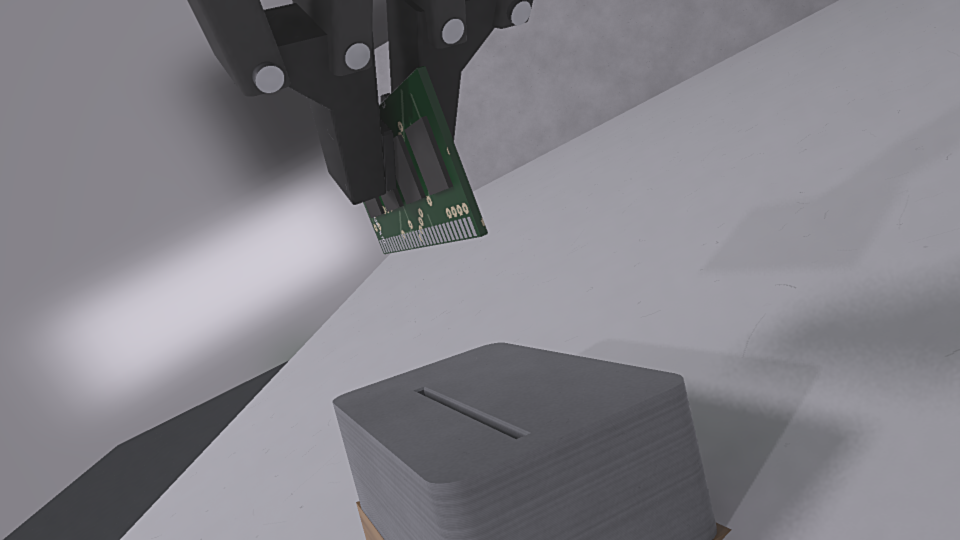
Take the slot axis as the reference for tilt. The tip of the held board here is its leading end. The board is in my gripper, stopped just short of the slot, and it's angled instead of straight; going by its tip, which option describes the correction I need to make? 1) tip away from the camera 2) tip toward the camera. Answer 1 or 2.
2
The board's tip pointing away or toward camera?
away
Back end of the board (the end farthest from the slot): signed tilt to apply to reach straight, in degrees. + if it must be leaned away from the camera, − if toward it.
3°
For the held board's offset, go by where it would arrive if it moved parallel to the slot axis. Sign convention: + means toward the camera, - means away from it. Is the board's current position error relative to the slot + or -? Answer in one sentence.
The error is +.
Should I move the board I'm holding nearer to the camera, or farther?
I should move it farther.
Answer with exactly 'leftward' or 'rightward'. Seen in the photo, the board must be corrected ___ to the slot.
leftward
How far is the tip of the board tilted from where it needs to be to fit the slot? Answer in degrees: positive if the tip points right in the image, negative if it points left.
+7°
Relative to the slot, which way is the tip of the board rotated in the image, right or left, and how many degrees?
Right, 7 degrees
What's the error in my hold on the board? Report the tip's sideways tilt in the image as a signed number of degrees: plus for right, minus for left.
7°
